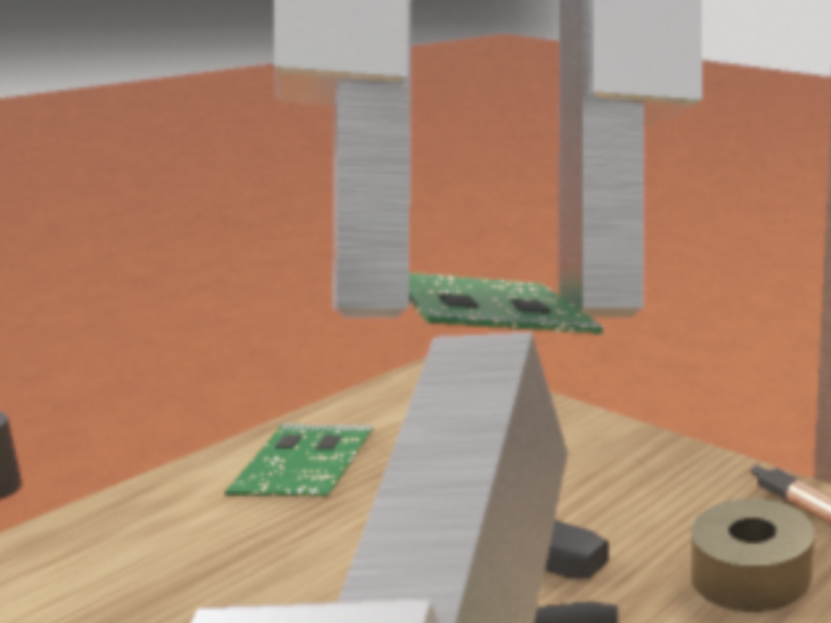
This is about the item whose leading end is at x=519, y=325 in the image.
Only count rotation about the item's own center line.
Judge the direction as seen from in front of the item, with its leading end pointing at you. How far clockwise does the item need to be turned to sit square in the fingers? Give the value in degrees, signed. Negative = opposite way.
-5

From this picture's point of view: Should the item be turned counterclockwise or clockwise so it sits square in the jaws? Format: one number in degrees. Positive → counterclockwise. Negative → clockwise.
+5
